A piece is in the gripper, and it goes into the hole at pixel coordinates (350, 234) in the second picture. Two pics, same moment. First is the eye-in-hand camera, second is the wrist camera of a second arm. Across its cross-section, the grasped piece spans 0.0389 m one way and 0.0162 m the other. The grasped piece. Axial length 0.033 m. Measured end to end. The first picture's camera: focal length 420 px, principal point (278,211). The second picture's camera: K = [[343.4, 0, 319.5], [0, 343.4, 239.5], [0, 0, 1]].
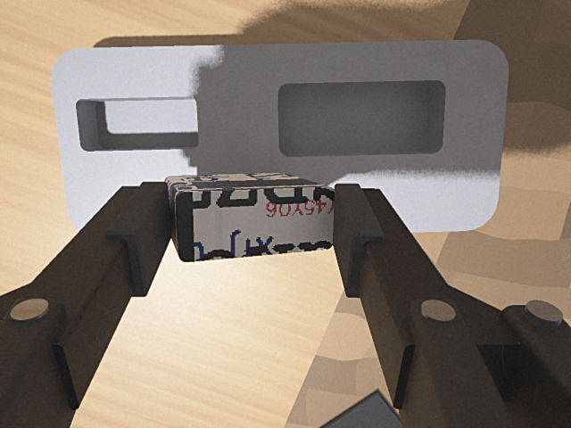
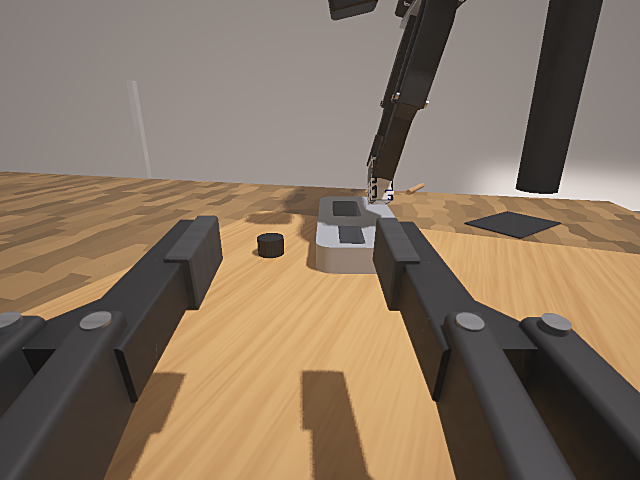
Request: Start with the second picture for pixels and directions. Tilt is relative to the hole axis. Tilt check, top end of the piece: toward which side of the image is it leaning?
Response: Left

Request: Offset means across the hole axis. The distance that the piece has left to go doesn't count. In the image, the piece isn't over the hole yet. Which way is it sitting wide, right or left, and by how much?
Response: Right, 20 mm

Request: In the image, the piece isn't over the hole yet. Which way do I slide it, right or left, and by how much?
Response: Left, 20 mm

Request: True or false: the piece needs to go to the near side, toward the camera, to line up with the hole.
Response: True

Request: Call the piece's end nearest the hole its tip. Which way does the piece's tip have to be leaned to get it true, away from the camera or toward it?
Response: Away

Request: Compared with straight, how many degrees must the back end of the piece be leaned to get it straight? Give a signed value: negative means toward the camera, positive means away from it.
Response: -19°

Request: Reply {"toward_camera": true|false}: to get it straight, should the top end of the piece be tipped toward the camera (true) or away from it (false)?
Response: {"toward_camera": true}
